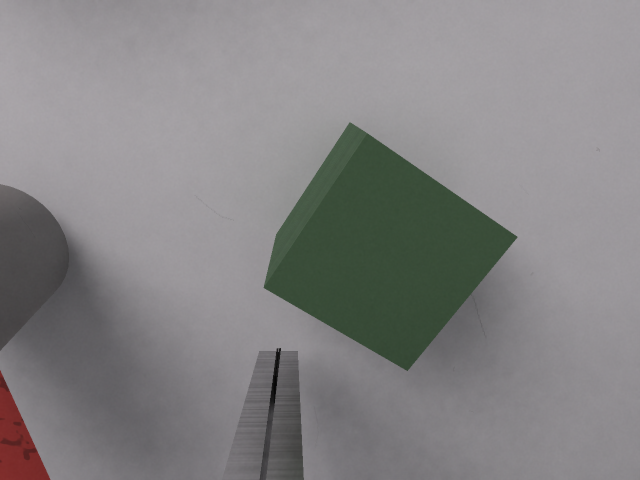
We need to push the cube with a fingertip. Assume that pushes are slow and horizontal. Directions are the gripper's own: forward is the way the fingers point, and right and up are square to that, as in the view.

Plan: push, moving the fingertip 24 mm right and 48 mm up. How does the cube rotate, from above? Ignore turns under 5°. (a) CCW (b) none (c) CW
c
